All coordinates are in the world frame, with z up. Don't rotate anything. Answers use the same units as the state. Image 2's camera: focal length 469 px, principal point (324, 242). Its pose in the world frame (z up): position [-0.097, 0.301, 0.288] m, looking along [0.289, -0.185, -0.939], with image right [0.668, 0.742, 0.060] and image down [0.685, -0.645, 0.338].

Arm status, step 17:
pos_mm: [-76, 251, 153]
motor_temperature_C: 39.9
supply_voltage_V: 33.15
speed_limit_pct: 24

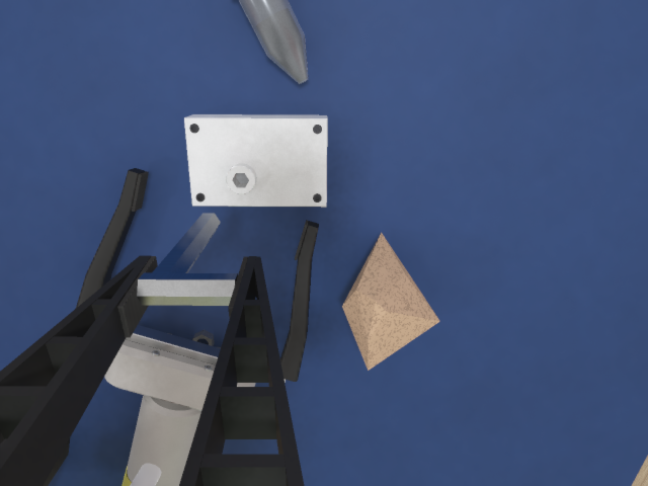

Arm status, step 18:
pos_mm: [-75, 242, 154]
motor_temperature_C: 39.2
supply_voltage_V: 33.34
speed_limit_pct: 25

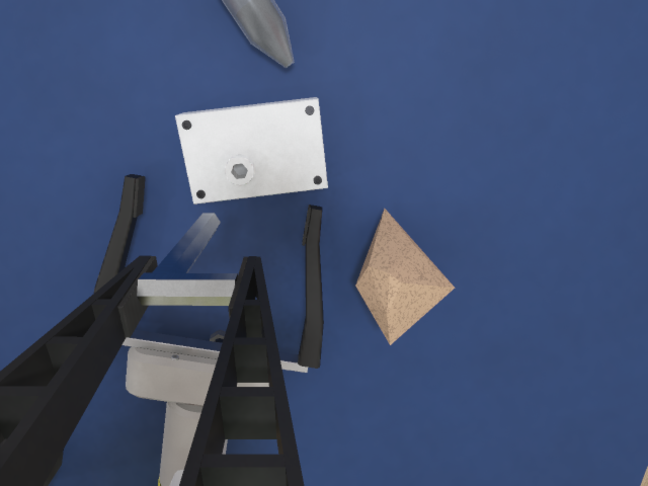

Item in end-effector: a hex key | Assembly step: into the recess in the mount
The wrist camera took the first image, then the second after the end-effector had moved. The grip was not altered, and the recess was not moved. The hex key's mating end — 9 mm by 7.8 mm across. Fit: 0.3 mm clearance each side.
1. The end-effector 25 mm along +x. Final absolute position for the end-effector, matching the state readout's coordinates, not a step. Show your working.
Now at [-75, 242, 154]
Move by [25, 0, 0]
x: -75 + 25 = -50
y: 242 + 0 = 242
z: 154 + 0 = 154
Final answer: [-50, 242, 154]
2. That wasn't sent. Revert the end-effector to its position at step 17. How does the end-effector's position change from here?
[-1, 9, -1]
